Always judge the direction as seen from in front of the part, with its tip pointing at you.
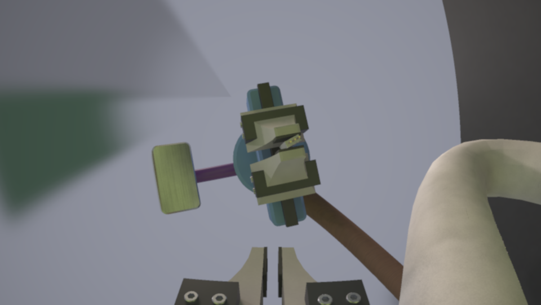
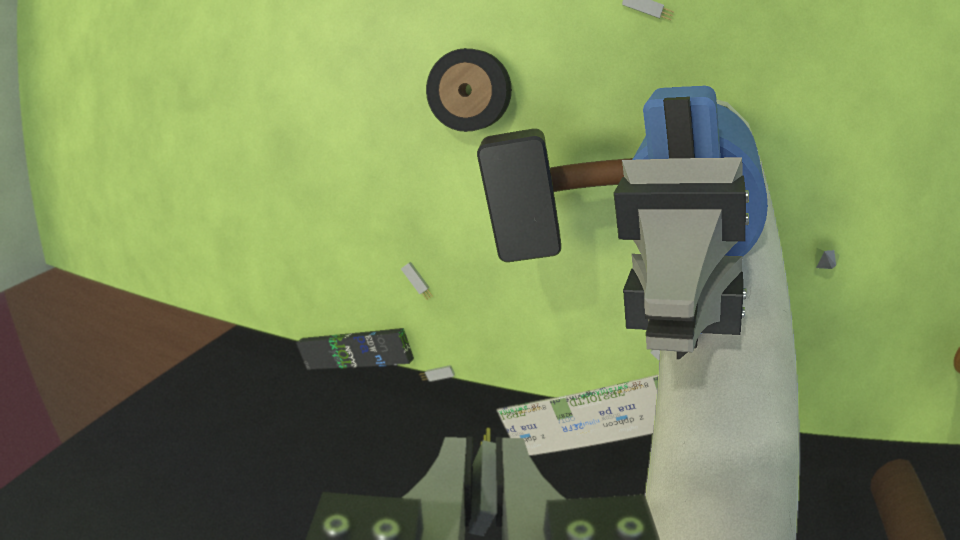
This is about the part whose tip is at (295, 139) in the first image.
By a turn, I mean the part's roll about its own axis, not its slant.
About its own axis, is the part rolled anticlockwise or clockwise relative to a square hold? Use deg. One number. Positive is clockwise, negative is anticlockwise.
-18
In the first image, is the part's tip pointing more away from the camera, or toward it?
toward
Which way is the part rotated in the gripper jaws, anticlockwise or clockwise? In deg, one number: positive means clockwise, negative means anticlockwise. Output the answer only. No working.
-18
